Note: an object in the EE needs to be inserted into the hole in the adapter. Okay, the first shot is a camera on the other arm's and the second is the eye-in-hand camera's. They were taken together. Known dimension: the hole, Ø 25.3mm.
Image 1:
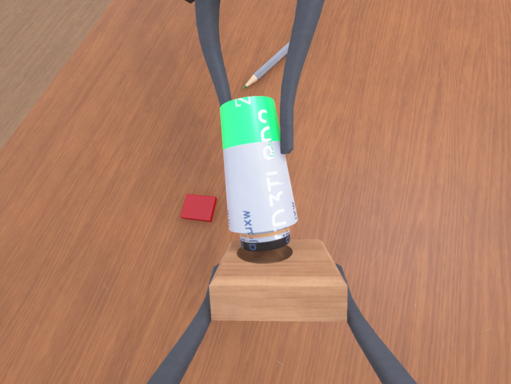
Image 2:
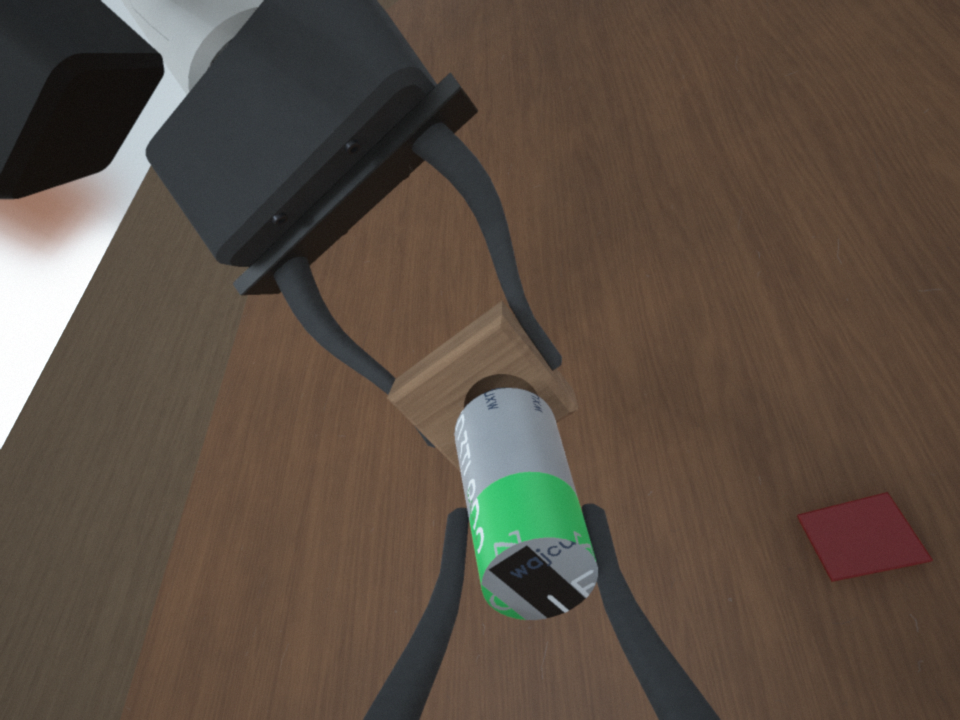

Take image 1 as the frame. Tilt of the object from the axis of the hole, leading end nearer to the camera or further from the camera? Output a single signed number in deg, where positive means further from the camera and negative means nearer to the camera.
-5
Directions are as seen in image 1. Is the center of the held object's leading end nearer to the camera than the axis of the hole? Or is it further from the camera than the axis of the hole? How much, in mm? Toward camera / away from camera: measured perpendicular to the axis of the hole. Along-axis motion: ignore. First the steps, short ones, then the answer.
Image 1: leading end at (265, 243), hole at (264, 251)
Image 2: leading end at (501, 416), hole at (502, 408)
Let g be the gap along the axis, d the offset away from image 1's camera, and s the offset to the right in image 1
s ≈ 0.8 mm
In image 1 it looks 3.4 mm out along the axis: 0.92 g + 0.38 d = 3.4
In image 2 it looks -0.1 mm across the axis (right is positive): 0.65 d - 0.76 s = -0.1
Solving: g = 3.4 mm, d = 0.8 mm
=> further, 0.8 mm
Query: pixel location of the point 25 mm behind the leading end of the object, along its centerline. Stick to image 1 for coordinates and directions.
(258, 189)
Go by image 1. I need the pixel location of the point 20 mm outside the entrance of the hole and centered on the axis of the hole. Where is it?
(263, 208)
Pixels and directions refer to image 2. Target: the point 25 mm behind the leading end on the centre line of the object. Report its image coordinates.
(513, 465)
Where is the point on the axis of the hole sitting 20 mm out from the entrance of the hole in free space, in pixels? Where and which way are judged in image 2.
(501, 444)
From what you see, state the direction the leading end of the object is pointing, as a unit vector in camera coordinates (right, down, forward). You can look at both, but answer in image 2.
[-0.08, -0.43, 0.90]
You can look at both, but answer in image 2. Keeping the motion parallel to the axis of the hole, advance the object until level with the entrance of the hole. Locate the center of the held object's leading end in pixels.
(501, 410)
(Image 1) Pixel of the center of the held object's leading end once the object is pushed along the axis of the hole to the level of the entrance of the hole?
(266, 250)
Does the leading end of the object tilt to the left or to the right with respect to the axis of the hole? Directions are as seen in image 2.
left
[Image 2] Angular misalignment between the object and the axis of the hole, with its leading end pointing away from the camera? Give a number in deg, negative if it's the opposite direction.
0
